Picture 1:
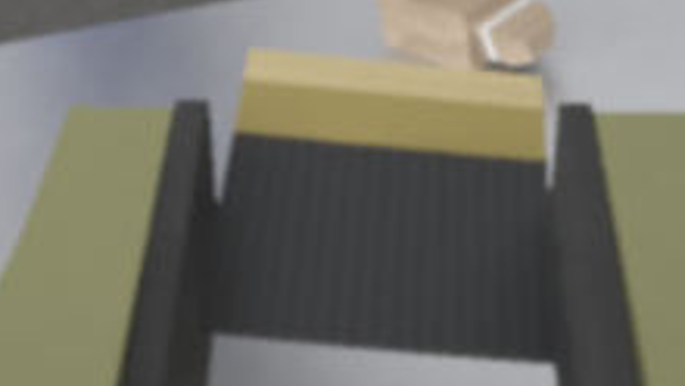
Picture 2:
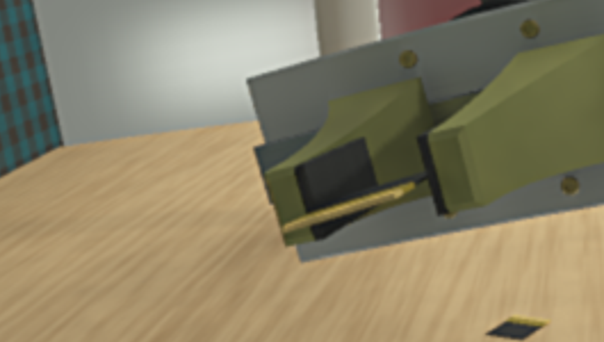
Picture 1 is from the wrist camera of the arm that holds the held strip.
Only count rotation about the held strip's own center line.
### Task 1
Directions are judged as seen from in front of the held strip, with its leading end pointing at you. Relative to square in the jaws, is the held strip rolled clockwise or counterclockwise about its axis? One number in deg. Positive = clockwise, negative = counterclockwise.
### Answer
-5
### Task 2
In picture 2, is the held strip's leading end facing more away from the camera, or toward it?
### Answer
Toward
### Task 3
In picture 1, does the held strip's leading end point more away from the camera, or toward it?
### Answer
Away
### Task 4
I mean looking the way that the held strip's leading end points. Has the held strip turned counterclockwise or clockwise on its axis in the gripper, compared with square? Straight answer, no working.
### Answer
Clockwise
